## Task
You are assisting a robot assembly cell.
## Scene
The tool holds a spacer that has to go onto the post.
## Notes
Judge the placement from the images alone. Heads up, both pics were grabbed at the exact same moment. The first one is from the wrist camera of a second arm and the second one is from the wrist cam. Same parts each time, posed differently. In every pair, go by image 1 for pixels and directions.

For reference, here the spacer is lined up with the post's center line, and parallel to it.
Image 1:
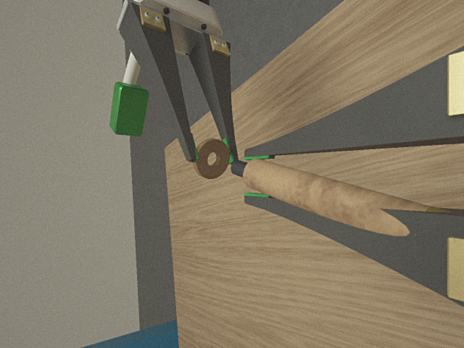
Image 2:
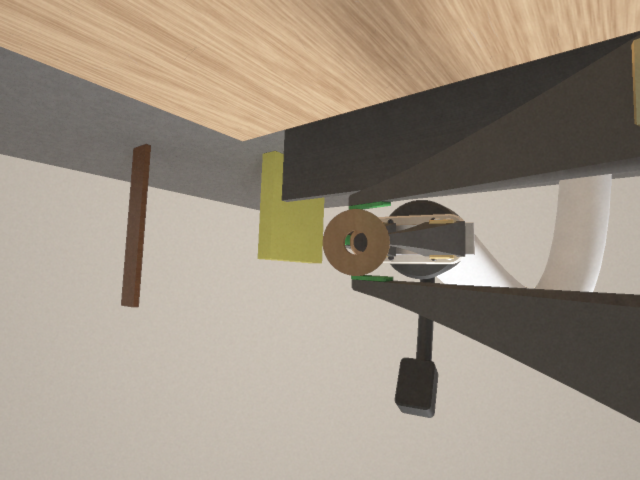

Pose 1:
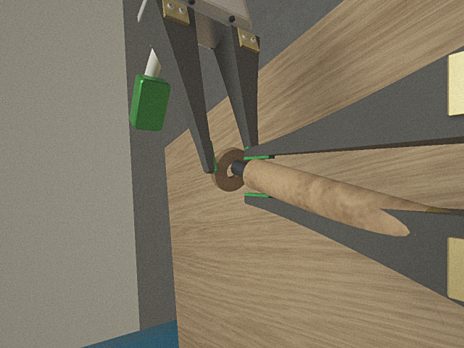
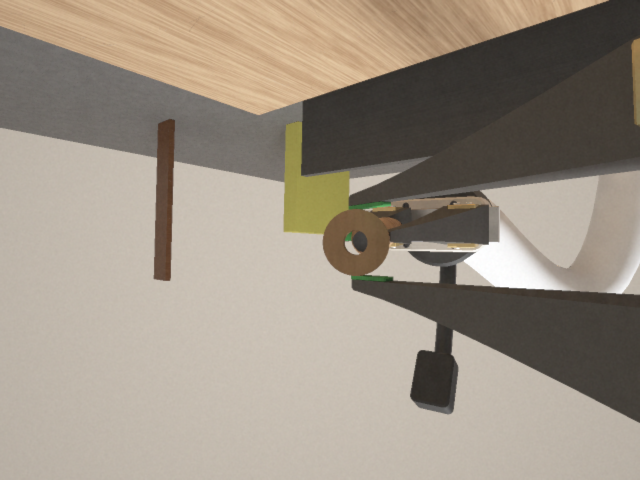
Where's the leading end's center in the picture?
(233, 170)

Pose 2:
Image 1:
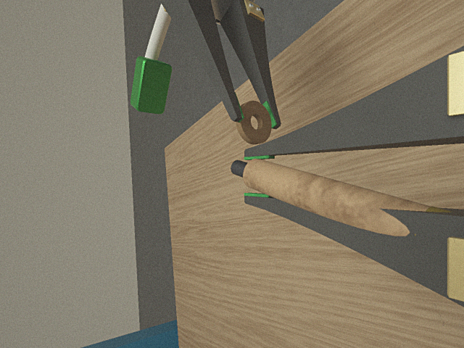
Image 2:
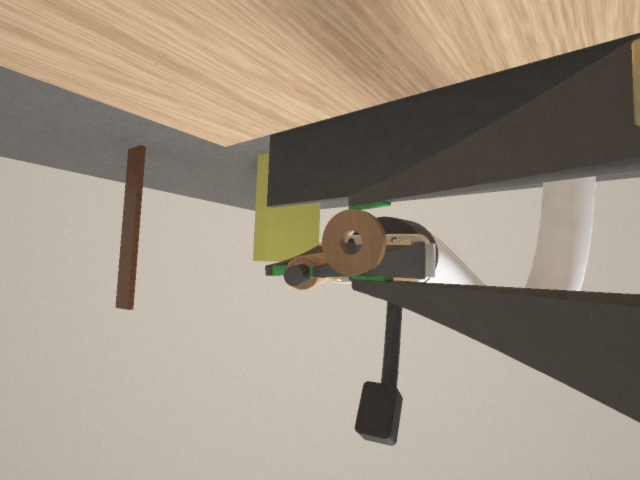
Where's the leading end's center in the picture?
(256, 121)

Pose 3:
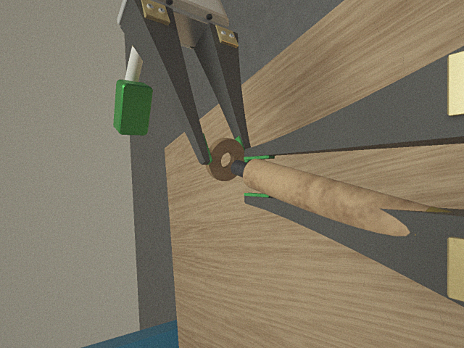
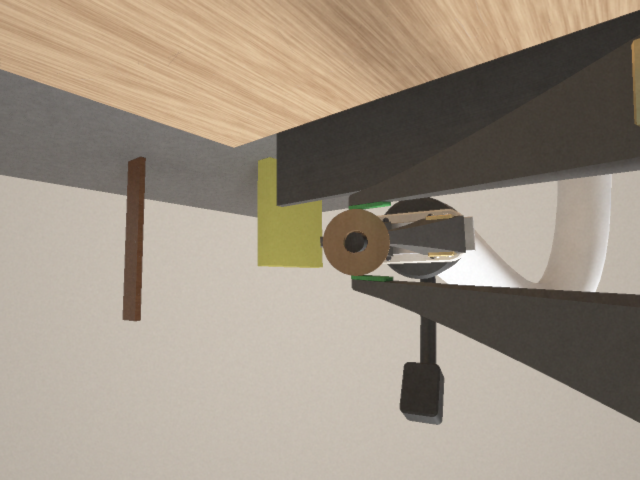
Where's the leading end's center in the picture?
(227, 160)
